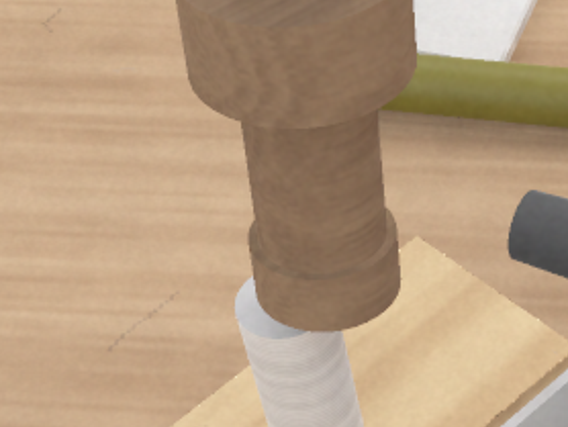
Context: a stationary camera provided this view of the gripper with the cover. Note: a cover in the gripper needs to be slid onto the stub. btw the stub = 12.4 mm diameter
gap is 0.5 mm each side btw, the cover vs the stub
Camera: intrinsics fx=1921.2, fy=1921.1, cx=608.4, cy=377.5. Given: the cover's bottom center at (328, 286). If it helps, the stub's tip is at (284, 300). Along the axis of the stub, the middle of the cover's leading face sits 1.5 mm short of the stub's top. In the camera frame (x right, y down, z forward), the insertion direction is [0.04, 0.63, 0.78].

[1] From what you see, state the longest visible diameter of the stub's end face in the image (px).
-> 100 px
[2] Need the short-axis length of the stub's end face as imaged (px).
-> 73 px
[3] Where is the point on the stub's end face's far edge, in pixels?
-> (275, 265)
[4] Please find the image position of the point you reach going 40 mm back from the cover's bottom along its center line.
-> (296, 7)
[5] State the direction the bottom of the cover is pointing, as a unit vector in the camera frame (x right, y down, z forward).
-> [-0.01, 0.73, 0.68]
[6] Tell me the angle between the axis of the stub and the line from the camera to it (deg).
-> 43°
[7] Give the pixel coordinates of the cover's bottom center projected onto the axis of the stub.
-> (282, 292)
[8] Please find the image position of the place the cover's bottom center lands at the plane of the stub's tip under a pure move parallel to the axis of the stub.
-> (330, 294)
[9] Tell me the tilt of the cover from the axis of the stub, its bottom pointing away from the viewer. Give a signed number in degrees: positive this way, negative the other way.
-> -7
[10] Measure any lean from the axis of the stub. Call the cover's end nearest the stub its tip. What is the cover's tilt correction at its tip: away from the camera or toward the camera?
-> The tip needs 7° away from the camera.
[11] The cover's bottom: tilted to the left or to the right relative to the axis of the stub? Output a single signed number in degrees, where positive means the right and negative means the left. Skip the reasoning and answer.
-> -5
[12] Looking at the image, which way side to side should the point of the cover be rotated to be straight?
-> Right
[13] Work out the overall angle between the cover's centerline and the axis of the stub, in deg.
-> 9°
